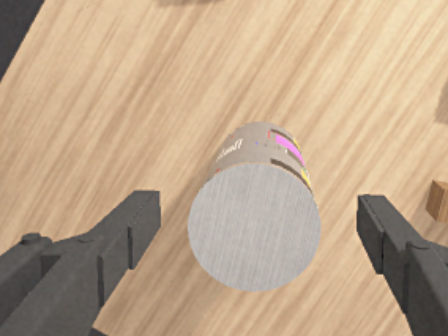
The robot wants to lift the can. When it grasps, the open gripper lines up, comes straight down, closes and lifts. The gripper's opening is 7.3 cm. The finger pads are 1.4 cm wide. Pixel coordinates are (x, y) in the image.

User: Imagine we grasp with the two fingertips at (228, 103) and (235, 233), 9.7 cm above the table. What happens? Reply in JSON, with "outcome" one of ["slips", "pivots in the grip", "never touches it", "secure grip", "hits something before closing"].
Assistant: {"outcome": "hits something before closing"}
